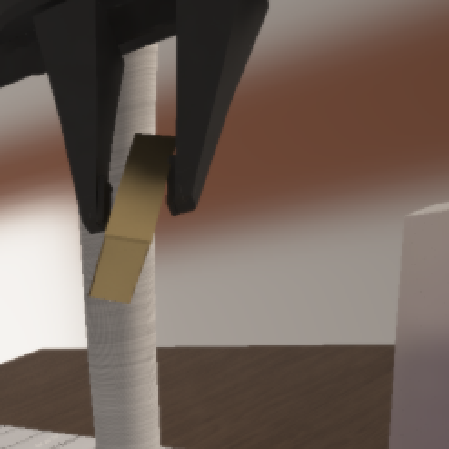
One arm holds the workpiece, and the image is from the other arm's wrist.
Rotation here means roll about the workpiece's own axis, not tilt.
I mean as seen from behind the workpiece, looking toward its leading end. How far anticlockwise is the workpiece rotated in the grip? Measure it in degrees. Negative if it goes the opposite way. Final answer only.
25

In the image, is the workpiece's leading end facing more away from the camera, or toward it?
Toward
